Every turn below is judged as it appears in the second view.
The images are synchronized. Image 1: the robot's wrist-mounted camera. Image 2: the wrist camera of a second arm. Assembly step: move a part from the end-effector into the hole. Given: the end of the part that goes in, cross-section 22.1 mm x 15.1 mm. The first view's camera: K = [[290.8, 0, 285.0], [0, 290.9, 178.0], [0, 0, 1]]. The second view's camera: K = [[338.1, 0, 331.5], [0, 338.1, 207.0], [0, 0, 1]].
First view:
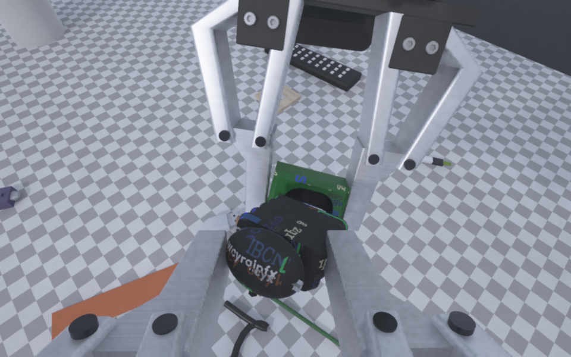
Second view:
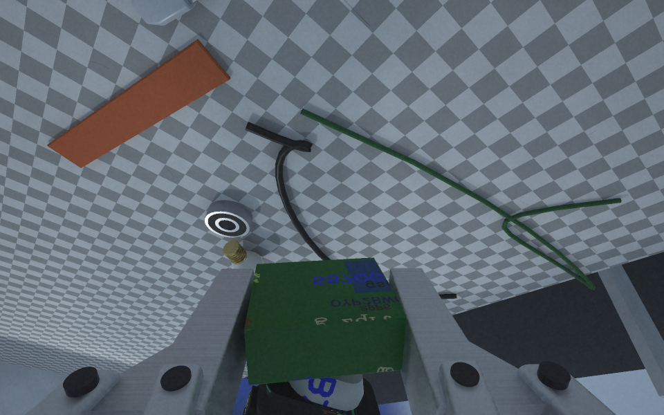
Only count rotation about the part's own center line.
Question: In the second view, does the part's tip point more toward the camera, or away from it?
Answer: Toward
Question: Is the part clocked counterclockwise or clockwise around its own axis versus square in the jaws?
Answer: Counterclockwise
